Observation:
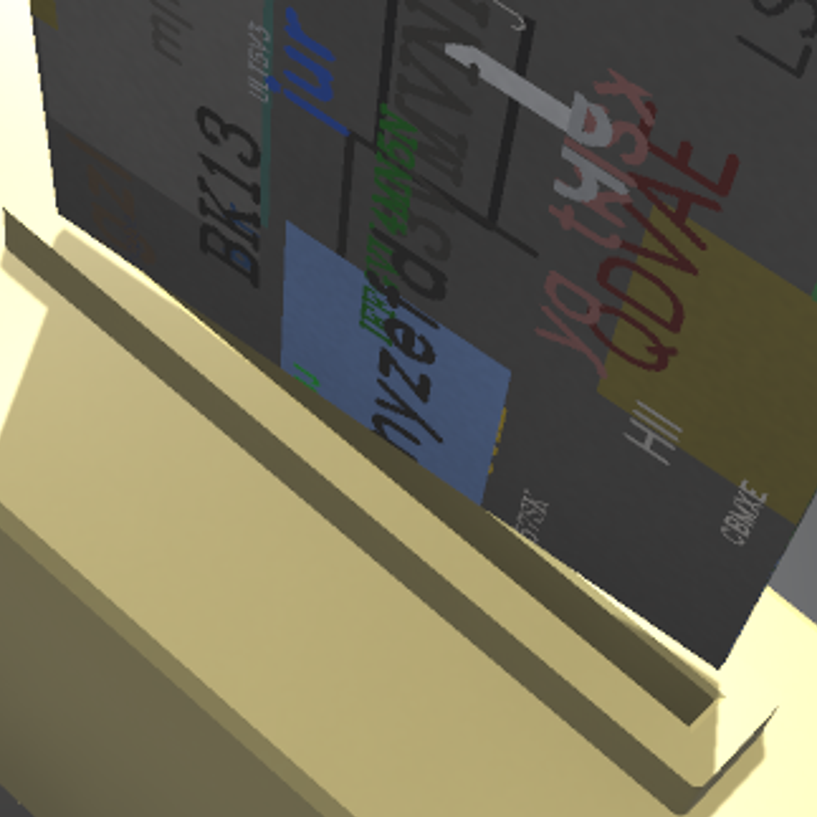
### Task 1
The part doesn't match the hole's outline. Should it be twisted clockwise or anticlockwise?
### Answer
clockwise

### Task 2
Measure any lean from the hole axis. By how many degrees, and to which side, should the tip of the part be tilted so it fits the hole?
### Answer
2° to the left

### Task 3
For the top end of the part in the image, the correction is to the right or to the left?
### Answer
right

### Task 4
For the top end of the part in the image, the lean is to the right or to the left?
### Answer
left

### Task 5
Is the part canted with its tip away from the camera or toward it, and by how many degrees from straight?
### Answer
Tip away from the camera, 4°

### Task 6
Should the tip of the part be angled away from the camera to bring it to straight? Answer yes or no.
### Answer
no
